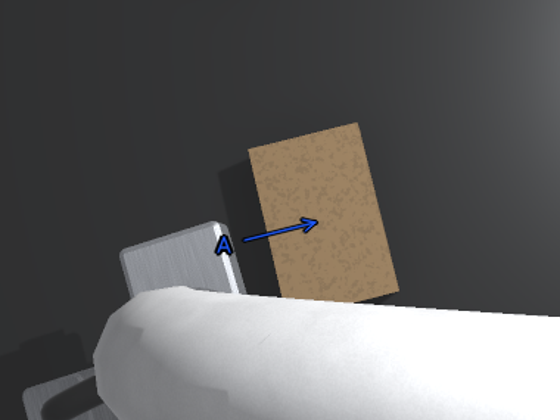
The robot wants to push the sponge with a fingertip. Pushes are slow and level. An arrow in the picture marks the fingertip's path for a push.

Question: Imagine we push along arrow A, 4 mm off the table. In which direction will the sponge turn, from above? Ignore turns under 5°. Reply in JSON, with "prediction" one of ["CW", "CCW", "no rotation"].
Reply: {"prediction": "no rotation"}
